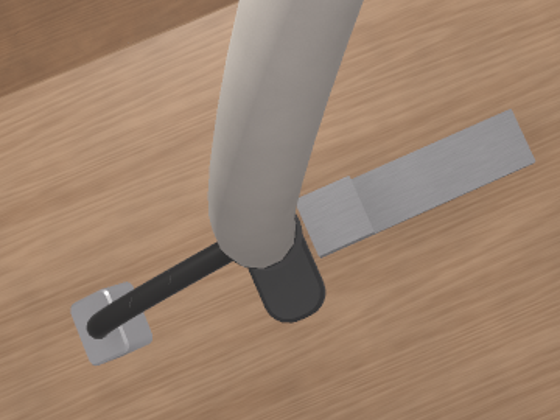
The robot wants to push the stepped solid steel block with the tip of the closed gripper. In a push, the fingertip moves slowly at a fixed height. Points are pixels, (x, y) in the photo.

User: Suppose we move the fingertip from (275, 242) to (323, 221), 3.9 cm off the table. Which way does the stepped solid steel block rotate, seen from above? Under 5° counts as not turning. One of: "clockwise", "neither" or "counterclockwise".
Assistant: neither
